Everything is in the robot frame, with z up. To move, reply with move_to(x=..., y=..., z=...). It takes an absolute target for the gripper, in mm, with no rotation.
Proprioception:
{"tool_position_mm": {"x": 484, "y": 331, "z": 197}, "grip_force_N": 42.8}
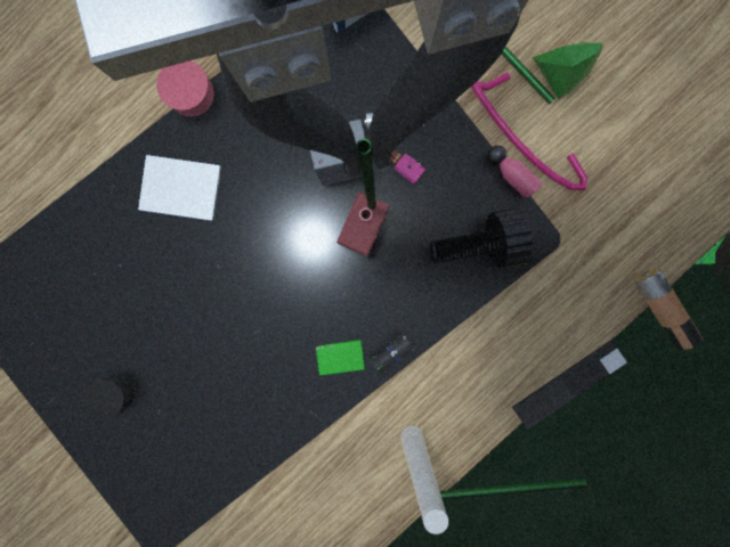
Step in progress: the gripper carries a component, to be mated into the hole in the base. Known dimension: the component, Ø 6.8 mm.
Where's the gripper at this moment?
{"x": 484, "y": 331, "z": 197}
